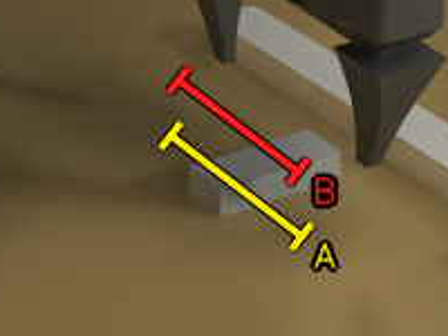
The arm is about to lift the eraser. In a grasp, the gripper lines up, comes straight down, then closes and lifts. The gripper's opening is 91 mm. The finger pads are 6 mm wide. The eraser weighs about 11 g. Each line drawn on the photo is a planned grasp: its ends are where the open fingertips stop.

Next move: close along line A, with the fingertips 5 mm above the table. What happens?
It's held firmly, and lifts cleanly.
